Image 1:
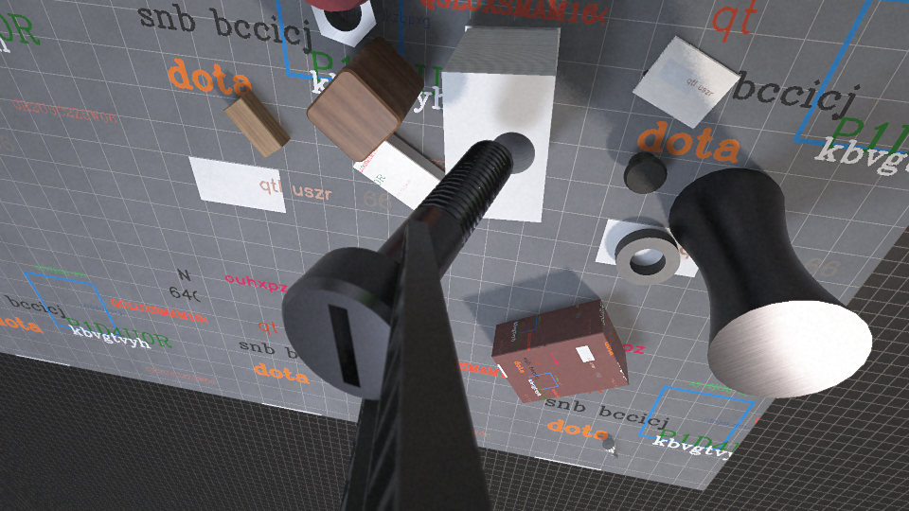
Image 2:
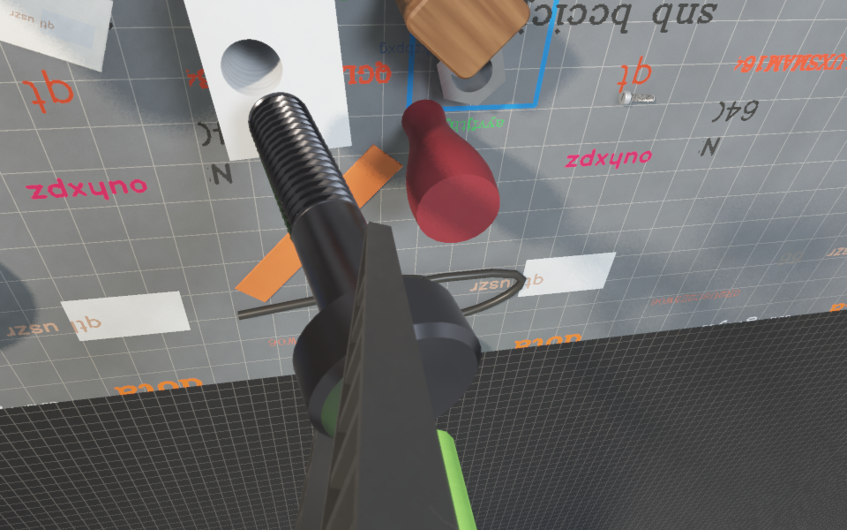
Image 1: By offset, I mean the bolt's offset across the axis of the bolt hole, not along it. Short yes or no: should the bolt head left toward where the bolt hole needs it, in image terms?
No

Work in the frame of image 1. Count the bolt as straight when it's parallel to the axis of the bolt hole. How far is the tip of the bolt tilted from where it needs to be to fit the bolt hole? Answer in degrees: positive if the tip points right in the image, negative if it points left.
+12°

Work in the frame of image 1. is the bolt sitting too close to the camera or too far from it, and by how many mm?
too close to the camera, 5.9 mm
